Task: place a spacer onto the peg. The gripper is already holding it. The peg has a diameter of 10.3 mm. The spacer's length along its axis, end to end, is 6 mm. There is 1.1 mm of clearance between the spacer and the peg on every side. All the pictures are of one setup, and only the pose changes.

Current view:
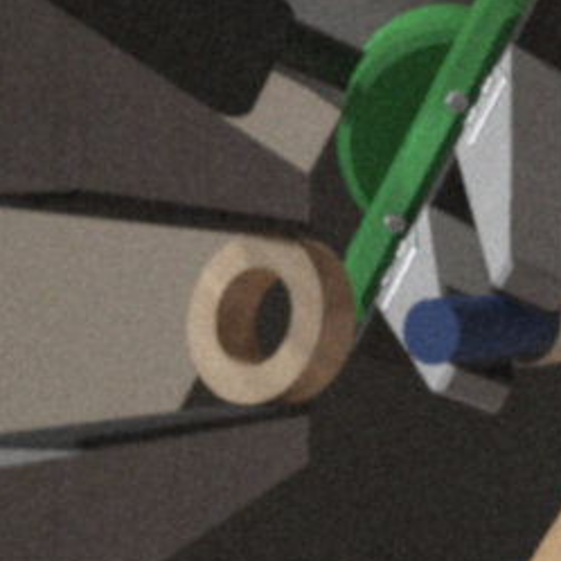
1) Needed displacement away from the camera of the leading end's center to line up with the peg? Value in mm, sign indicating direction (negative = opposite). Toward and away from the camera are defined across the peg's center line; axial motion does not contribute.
-4.1
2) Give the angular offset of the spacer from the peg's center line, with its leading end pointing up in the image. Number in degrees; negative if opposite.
-9

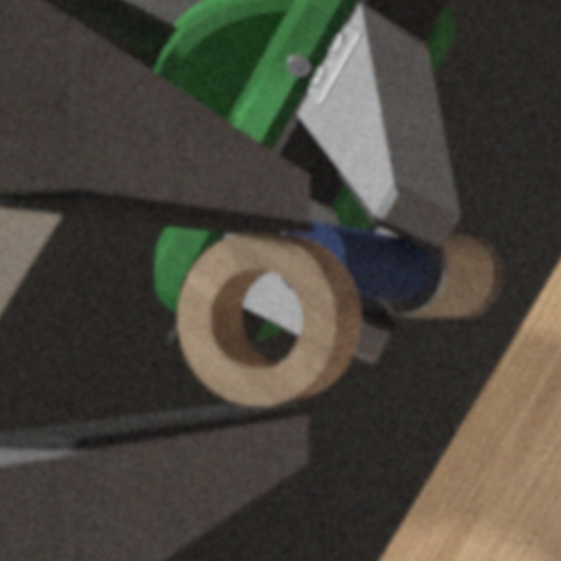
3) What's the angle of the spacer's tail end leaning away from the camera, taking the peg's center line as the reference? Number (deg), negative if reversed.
1
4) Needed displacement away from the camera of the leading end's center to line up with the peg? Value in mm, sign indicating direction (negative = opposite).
1.4
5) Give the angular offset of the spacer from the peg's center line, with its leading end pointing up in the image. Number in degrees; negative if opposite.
3

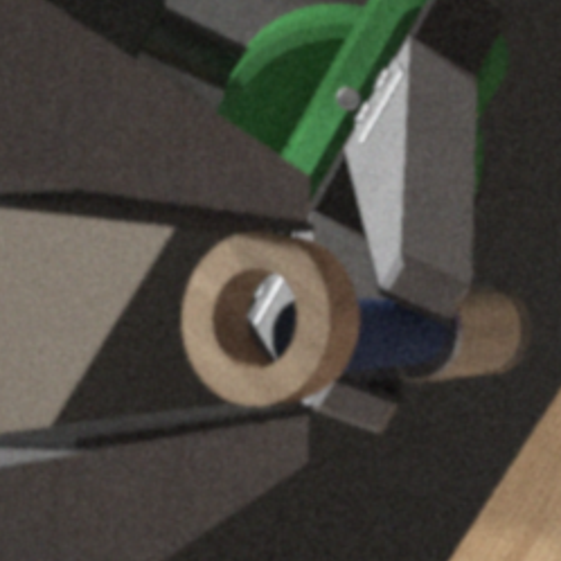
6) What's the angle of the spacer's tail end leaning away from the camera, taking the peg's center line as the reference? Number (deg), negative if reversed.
0
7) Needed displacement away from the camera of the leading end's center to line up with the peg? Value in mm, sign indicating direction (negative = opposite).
-0.6
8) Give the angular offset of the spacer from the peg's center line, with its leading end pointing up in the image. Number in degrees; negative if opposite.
0

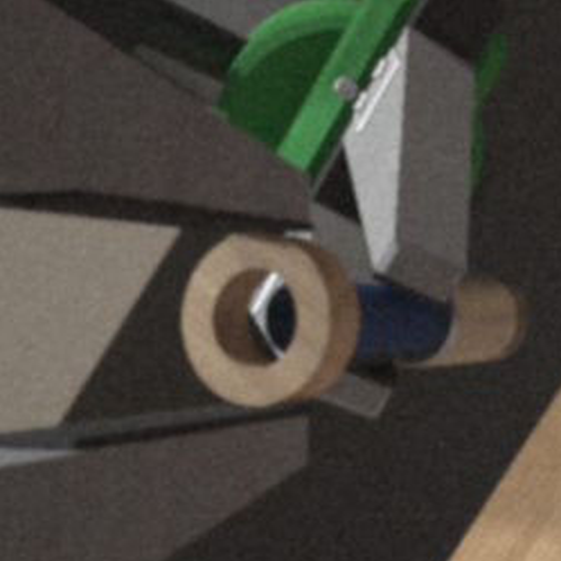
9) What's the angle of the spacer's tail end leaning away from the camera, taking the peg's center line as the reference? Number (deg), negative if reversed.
0
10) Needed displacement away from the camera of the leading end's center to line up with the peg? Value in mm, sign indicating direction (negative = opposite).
0.0
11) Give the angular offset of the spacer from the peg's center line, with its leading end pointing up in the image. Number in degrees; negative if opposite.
0

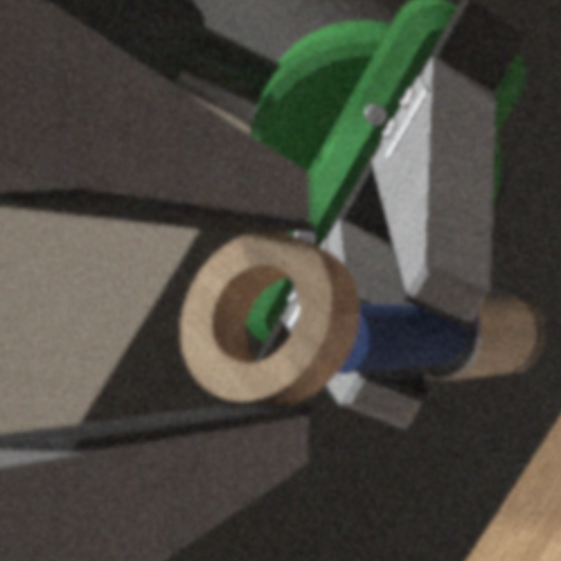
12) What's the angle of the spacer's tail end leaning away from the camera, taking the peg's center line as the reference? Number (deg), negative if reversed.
-2
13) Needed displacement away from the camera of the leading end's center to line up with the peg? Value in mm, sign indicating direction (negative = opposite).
2.9
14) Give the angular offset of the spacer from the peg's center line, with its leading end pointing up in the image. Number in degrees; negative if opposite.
-12

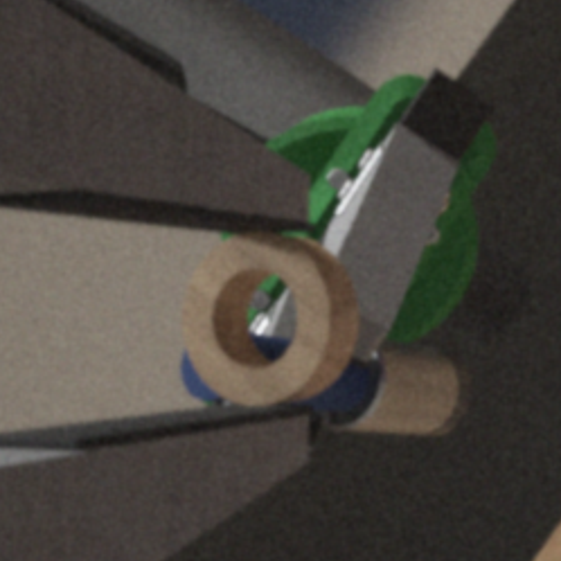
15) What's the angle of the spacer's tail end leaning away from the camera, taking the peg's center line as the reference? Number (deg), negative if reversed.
-5
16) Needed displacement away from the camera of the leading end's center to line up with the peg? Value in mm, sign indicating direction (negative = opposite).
14.5
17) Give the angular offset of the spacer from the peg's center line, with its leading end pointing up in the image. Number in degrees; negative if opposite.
8

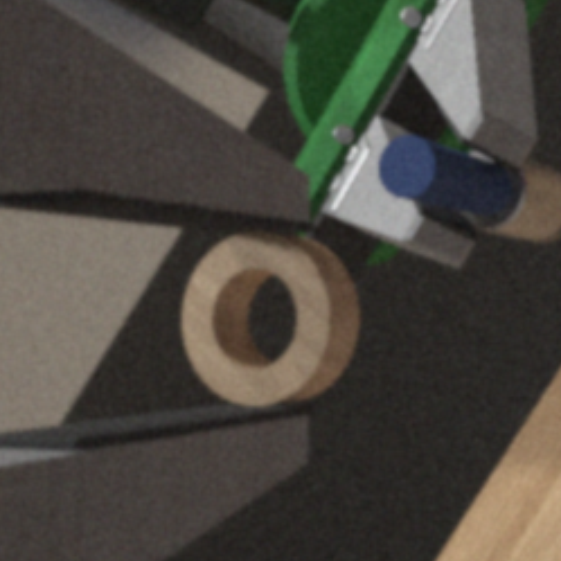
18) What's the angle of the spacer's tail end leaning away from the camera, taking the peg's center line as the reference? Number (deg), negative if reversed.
0
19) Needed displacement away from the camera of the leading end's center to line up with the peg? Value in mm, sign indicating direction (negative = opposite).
4.2
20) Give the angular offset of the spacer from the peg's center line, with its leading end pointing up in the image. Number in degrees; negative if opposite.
0

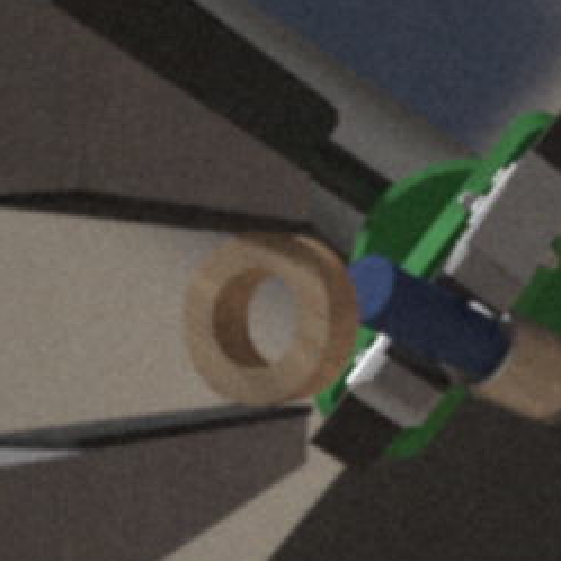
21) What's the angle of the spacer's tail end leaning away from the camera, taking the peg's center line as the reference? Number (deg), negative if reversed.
-15
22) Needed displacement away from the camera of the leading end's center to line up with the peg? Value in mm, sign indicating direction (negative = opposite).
2.6
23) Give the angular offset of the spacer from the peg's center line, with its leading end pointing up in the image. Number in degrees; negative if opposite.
14
